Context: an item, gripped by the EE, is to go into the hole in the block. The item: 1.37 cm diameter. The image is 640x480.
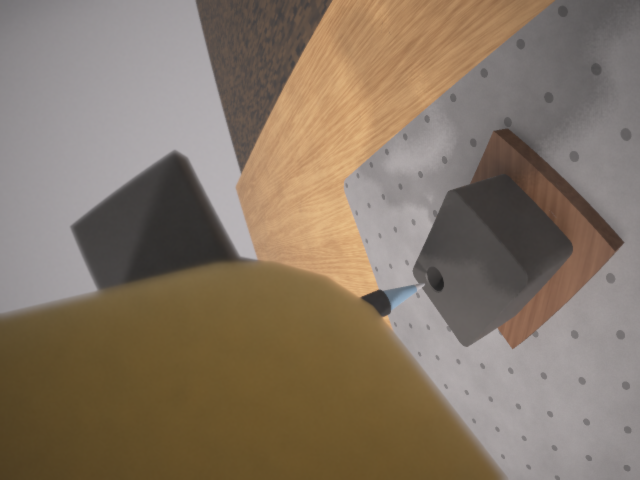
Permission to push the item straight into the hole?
Yes. It's lined up and straight, so guide it straight in.
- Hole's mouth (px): (434, 279)
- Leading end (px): (424, 284)
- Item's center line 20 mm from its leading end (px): (393, 297)
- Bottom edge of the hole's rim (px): (439, 291)
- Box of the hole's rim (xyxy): [426, 266, 443, 291]
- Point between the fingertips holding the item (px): (319, 326)
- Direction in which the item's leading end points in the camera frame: [0.90, -0.29, 0.33]
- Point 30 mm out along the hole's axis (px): (389, 299)
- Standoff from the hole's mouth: 7 mm
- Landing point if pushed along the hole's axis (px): (434, 279)
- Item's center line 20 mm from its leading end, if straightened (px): (393, 297)
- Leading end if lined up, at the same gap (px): (424, 284)
